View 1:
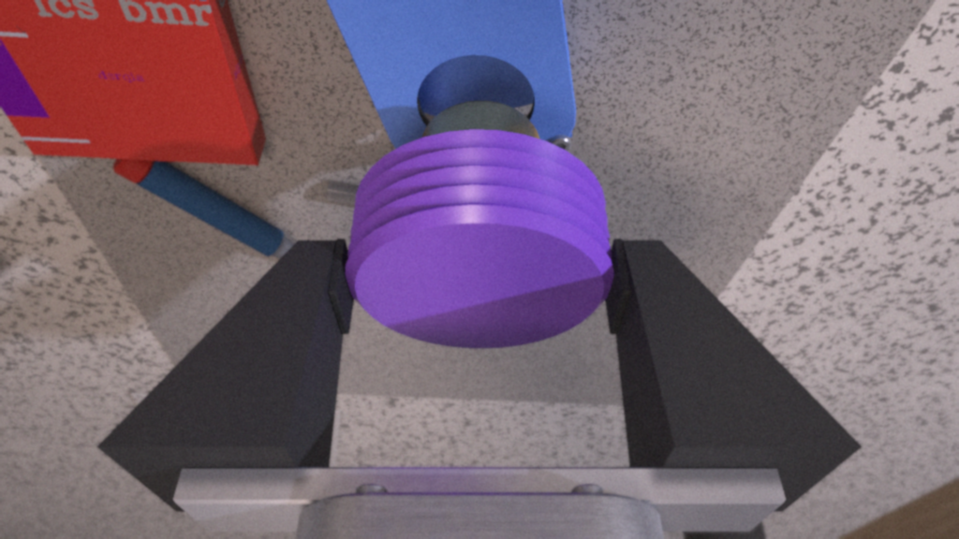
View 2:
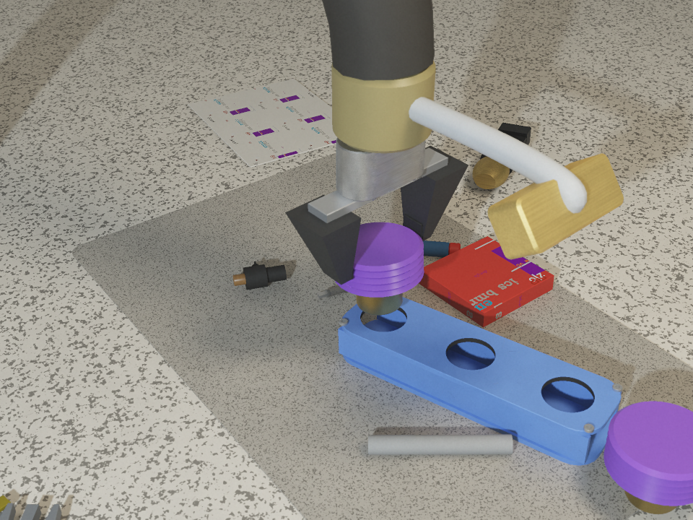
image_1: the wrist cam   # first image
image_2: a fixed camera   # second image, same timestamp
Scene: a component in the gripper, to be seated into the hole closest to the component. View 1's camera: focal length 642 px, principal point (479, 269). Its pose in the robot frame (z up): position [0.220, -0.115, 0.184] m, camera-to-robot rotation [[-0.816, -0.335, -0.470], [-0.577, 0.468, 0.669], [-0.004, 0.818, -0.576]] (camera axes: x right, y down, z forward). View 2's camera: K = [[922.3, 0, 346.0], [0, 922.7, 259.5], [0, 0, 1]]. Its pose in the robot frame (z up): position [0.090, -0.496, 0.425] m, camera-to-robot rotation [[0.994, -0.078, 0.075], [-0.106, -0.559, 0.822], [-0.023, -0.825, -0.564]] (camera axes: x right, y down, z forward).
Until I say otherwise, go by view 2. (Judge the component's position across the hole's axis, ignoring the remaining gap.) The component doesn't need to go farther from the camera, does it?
No, it doesn't.
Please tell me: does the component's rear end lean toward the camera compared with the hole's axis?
no
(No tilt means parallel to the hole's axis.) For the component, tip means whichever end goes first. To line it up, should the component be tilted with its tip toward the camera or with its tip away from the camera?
Tilt it 2.3° with its tip away from the camera.
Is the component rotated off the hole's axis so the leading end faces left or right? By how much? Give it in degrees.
right, 1.8°
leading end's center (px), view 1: (480, 142)
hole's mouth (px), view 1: (475, 104)
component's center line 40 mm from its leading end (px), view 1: (479, 276)
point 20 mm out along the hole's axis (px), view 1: (475, 159)
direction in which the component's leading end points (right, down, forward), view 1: [0.01, -0.85, 0.53]
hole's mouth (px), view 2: (383, 317)
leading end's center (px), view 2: (379, 302)
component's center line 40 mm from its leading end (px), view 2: (377, 249)
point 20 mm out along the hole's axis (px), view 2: (383, 292)
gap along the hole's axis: 11 mm
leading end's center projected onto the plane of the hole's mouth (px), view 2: (379, 316)
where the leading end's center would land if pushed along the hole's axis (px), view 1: (480, 112)
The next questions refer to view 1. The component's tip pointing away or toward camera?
toward
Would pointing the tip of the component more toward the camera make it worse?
Yes
